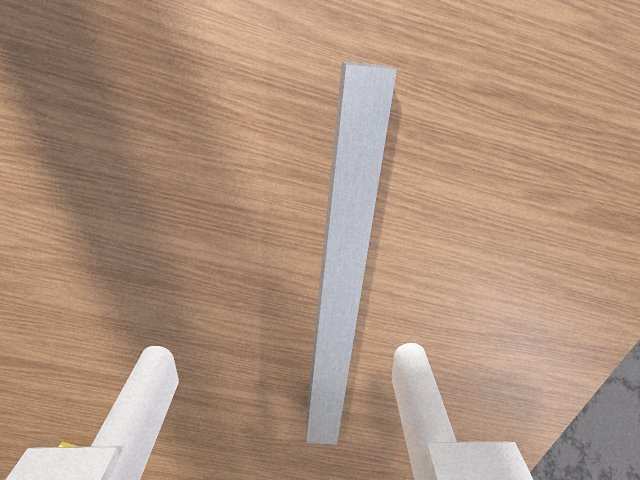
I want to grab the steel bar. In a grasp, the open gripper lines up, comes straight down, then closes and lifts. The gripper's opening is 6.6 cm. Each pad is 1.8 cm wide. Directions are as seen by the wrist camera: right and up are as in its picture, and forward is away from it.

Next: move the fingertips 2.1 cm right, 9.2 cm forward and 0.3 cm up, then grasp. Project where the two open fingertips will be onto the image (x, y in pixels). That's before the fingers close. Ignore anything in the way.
(277, 306) and (400, 305)

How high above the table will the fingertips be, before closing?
3.6 cm

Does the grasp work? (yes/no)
no
